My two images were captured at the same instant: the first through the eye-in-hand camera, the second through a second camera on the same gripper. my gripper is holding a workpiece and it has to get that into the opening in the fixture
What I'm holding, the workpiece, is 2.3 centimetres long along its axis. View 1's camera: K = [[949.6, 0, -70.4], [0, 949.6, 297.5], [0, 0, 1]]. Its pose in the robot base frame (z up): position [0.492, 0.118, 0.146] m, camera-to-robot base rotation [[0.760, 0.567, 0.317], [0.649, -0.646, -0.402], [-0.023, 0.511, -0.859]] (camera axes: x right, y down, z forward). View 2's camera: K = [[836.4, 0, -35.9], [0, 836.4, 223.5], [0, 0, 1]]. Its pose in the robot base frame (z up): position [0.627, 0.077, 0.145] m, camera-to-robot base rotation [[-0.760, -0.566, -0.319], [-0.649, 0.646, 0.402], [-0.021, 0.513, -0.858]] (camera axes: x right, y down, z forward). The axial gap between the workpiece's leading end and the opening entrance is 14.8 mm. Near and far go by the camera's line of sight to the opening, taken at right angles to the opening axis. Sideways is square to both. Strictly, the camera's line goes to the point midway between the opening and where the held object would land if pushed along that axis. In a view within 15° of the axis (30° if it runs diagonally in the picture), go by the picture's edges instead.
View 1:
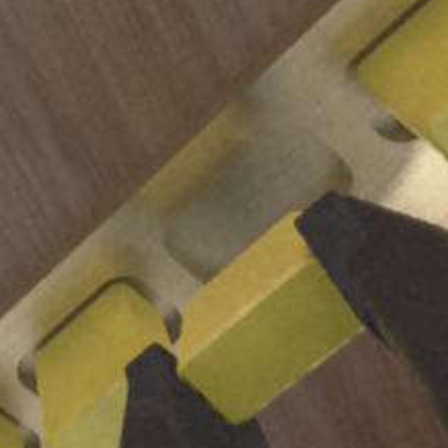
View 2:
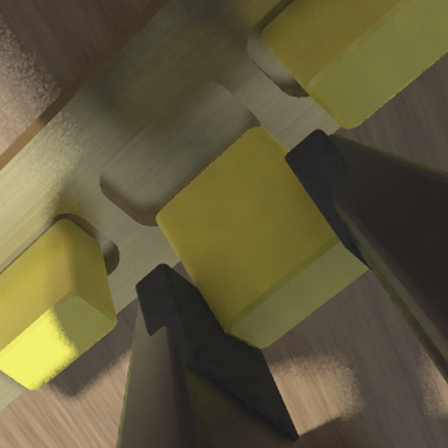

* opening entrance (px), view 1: (257, 212)
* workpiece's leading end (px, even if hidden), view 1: (263, 284)
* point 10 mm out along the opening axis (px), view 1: (277, 245)
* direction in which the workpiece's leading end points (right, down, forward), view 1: [0.28, -0.31, 0.91]
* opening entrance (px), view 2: (178, 157)
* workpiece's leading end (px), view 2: (220, 183)
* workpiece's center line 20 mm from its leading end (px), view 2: (291, 281)
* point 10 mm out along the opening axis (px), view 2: (191, 187)
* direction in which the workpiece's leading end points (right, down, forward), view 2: [-0.24, -0.66, 0.71]
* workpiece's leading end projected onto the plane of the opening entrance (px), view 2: (197, 139)
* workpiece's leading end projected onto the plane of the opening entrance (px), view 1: (235, 232)

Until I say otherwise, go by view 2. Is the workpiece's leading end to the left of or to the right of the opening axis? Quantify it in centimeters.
right, 0.4 cm

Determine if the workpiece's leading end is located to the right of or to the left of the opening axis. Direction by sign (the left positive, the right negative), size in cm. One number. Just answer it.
-0.4

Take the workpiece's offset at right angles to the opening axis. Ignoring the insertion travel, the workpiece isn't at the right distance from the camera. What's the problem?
It's too close to the camera.

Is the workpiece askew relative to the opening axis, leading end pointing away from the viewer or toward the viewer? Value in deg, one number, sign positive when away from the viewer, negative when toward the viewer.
-18

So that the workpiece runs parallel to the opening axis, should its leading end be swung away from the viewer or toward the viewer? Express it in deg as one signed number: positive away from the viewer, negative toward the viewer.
+18

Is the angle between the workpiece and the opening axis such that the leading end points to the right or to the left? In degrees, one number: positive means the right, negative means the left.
-7

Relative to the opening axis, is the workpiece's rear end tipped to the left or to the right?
right

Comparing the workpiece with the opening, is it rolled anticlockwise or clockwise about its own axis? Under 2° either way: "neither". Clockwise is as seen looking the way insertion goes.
neither

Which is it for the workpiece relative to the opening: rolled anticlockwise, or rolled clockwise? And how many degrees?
anticlockwise, 1°

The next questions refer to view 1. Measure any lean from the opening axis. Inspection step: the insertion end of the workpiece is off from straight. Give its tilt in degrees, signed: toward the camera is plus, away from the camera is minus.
-19°

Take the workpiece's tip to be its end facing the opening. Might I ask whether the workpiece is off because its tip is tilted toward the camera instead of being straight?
No
